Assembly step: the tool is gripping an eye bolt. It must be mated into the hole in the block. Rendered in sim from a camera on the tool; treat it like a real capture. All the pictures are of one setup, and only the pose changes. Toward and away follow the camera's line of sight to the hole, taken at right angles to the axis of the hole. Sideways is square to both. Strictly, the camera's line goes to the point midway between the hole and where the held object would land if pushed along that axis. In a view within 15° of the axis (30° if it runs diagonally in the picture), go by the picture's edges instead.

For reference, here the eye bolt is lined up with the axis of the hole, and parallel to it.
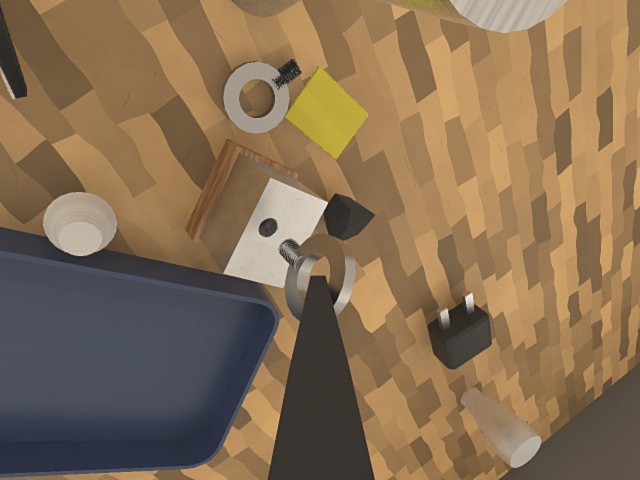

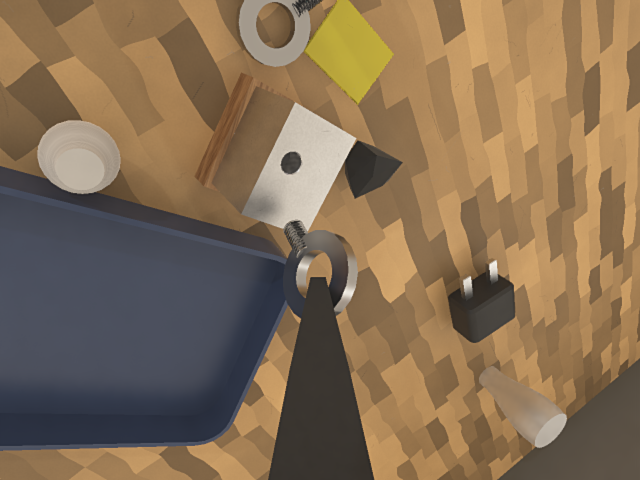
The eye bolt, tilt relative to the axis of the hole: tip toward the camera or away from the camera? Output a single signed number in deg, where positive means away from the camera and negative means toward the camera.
-10

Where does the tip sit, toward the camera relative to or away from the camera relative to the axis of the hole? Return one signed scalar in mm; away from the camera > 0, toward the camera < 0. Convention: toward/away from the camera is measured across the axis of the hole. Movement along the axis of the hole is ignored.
11.1

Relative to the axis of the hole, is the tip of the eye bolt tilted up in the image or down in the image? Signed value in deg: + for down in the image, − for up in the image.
-17

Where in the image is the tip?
[292, 226]

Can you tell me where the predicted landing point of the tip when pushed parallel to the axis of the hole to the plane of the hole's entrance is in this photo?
[282, 217]

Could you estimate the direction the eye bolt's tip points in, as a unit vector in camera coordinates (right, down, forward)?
[-0.39, -0.70, 0.59]
